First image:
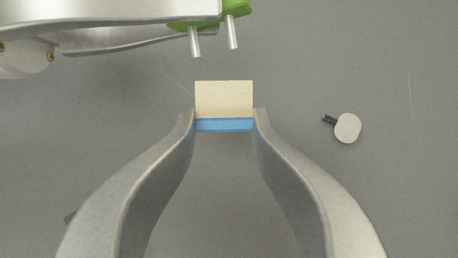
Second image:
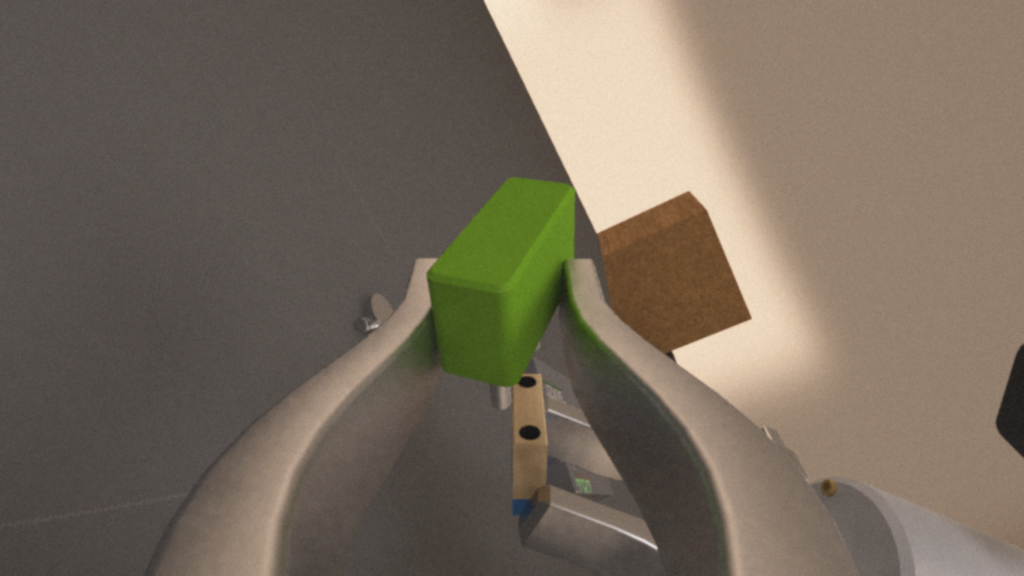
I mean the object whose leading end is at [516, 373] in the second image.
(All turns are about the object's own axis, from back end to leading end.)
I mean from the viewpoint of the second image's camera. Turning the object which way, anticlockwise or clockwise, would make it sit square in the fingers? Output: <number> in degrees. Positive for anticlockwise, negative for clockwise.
22
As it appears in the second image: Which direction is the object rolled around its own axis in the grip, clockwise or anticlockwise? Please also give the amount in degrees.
clockwise, 22°
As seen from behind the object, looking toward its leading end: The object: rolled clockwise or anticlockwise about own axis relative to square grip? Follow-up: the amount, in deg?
clockwise, 22°
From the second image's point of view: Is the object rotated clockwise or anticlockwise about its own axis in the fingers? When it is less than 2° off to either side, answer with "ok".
clockwise
